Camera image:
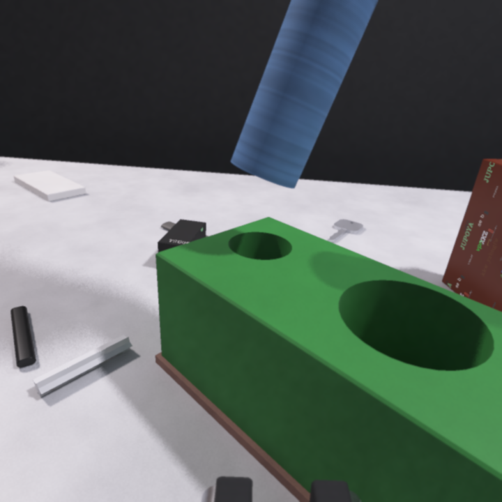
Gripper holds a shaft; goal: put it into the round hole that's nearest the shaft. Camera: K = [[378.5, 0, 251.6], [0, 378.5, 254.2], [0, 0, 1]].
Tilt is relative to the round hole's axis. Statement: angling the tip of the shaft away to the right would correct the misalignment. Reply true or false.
true
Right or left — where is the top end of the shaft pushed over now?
It is pushed over to the right.
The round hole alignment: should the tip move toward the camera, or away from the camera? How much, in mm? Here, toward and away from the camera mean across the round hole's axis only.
toward, 0.3 mm
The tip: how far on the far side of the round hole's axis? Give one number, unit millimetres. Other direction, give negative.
0.3
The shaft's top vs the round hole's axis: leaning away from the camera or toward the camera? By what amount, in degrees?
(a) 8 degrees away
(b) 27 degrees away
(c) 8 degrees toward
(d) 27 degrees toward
a
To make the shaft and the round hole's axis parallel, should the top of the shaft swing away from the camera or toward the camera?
toward
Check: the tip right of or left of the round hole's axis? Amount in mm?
left, 1.3 mm
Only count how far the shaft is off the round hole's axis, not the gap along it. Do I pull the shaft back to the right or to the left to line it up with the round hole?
right
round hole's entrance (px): (260, 244)
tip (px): (263, 174)
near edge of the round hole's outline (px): (259, 259)
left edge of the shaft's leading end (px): (231, 160)
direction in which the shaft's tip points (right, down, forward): [-0.37, 0.87, 0.32]
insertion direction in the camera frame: [-0.06, 0.89, 0.46]
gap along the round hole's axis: 35.6 mm
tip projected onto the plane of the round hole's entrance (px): (257, 244)
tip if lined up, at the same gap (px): (265, 174)
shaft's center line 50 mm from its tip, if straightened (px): (272, 50)
